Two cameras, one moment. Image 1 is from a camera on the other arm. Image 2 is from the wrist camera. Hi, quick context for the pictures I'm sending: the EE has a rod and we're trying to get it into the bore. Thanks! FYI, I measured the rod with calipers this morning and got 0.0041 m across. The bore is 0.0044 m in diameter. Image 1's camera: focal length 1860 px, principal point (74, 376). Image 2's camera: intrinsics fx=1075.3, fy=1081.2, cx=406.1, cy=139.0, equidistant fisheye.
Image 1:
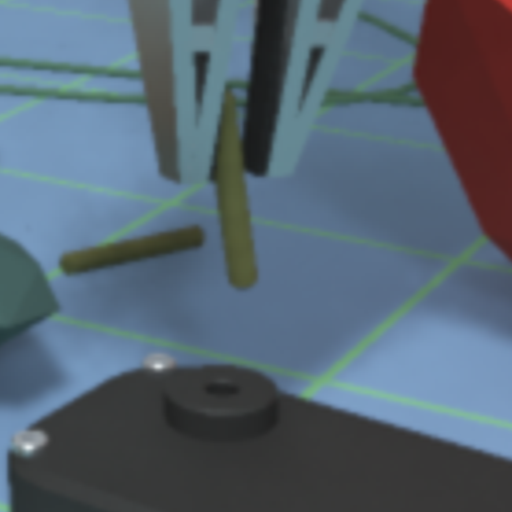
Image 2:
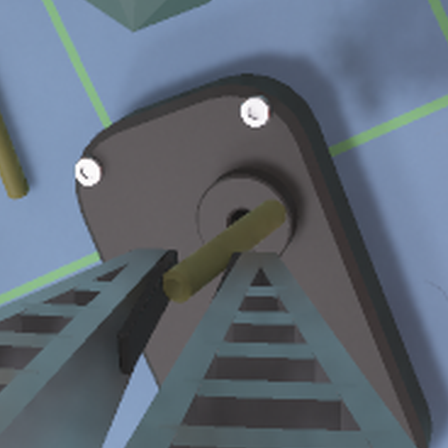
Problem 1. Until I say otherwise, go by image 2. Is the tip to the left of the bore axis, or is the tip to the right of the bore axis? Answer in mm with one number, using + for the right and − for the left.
7.6
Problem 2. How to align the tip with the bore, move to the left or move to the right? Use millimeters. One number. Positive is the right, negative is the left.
-7.6
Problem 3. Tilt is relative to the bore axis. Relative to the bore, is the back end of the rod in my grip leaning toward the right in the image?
No
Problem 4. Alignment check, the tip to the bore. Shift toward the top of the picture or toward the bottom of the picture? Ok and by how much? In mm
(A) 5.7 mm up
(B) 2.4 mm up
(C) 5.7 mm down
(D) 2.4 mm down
C
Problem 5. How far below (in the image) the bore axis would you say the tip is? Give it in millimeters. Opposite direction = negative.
-5.7
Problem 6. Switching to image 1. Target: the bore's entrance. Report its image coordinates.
(221, 387)
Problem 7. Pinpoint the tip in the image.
(243, 284)
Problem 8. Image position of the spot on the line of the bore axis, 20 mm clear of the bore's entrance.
(226, 245)
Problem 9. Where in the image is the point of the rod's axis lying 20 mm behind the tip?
(225, 151)
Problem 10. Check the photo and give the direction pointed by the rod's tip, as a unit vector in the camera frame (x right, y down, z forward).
[0.16, 0.82, 0.54]
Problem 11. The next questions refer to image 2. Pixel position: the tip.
(275, 211)
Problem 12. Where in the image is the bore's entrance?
(243, 223)
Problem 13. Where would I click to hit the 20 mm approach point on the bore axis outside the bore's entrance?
(206, 270)
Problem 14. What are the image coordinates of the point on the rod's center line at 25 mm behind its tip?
(187, 277)
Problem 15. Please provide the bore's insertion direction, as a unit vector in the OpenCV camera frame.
[0.10, -0.24, 0.97]
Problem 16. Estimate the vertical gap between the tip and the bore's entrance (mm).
11.0 mm
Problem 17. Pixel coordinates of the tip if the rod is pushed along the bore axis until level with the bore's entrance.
(291, 189)
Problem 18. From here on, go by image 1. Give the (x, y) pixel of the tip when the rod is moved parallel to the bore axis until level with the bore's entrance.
(241, 358)
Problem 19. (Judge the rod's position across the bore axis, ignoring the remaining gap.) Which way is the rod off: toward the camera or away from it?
Away from the camera, 9.2 mm.
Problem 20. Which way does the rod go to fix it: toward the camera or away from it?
Toward the camera, 9.2 mm.
